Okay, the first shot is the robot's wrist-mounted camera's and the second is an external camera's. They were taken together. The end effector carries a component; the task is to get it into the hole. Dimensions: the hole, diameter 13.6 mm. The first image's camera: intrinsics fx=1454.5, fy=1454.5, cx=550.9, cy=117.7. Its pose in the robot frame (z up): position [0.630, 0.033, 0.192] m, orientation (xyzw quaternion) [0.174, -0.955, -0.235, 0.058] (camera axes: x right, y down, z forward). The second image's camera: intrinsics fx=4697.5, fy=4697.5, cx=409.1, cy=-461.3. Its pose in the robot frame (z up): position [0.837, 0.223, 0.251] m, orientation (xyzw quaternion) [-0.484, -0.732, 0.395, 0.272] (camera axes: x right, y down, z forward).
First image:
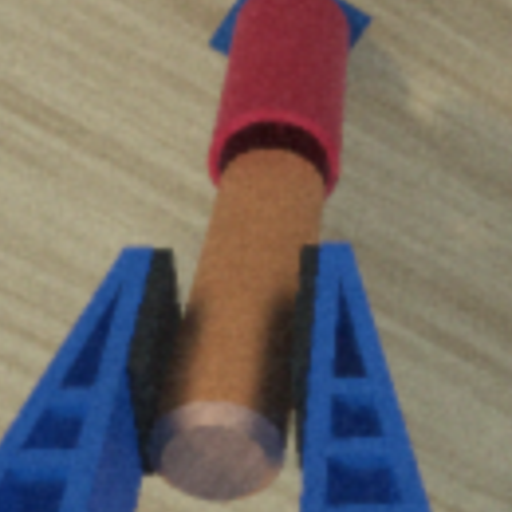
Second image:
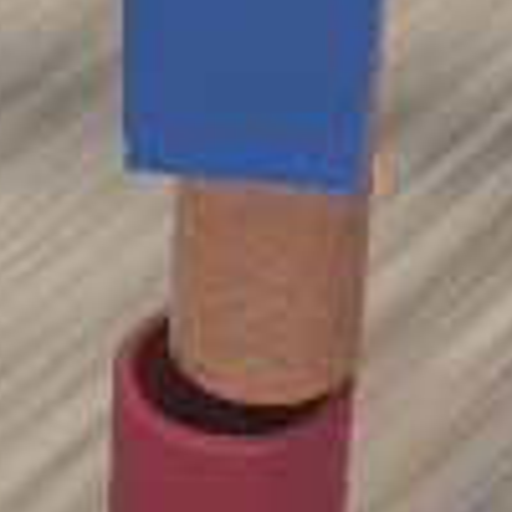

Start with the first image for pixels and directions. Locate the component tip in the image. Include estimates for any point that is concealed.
(273, 186)
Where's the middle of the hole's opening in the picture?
(274, 167)
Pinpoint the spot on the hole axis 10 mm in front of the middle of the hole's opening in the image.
(267, 213)
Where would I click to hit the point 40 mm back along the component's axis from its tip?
(226, 408)
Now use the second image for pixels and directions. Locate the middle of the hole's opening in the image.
(234, 369)
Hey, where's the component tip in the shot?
(264, 356)
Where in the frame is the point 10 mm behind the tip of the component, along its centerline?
(270, 239)
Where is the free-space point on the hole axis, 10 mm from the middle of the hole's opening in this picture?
(241, 249)
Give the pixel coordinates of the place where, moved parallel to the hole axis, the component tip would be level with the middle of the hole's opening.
(263, 372)
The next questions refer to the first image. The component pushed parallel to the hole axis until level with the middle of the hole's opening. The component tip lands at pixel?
(274, 180)
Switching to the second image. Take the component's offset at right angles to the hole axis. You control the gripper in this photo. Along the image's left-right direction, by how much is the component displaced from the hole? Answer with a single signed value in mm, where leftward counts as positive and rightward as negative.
-1.9 mm
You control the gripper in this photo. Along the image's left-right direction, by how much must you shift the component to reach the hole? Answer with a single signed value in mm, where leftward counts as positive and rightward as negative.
+1.9 mm
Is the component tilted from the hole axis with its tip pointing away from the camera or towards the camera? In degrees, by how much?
away, 2°
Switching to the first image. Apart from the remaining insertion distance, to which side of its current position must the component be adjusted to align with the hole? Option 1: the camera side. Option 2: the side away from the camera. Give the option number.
1
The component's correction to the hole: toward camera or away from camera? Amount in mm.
Toward camera, 1.9 mm.
